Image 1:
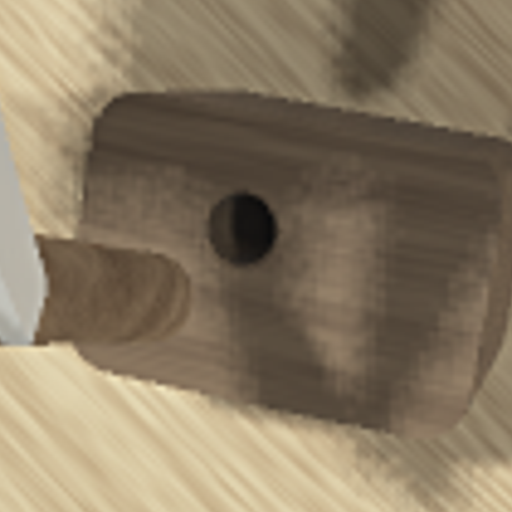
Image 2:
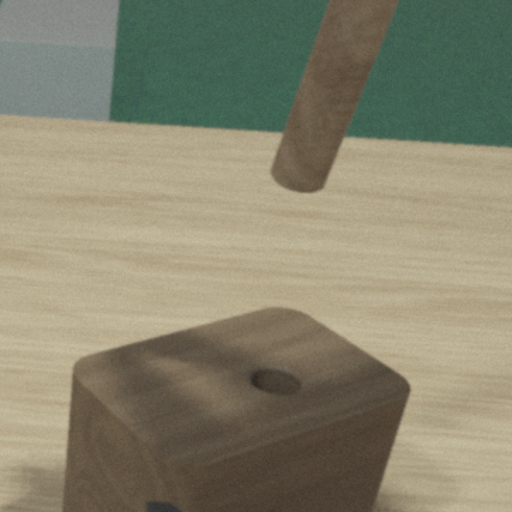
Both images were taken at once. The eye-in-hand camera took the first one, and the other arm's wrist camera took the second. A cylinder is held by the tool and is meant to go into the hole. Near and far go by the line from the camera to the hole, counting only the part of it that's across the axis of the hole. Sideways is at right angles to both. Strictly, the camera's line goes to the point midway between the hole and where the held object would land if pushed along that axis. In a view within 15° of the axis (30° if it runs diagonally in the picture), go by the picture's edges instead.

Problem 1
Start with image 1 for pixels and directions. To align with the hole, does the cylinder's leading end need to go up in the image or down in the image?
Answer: Up
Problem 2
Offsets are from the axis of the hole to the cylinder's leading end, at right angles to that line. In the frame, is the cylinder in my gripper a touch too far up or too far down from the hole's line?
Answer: down
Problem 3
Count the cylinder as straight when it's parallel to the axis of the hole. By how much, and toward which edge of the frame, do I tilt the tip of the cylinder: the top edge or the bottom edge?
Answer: 9° toward the top edge
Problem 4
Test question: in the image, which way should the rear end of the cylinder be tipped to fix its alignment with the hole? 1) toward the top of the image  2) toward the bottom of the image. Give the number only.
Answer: 2
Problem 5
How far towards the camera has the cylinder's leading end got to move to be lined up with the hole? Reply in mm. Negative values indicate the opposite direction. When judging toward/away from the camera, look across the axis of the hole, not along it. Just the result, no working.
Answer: -1.0
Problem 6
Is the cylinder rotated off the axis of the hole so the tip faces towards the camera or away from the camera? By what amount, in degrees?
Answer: 4° away
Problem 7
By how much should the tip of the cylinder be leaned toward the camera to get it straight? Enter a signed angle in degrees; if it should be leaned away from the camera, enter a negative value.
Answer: 4°
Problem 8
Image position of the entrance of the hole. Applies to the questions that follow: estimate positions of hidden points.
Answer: [239, 229]
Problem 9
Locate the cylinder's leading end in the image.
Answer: [153, 298]
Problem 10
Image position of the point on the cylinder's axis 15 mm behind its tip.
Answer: [106, 294]
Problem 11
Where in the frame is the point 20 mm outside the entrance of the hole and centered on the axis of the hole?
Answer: [196, 245]
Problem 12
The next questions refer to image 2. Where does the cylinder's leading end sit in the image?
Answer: [296, 180]
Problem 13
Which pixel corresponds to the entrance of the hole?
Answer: [276, 379]
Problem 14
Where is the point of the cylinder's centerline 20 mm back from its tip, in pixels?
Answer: [334, 78]
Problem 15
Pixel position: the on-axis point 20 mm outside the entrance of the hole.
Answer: [294, 295]
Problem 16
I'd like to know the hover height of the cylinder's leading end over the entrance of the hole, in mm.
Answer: 43.5
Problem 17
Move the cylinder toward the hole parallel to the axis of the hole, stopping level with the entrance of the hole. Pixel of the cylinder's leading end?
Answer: [256, 375]
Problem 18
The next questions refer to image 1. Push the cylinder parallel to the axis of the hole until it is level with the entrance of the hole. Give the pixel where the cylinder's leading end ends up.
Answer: [255, 253]
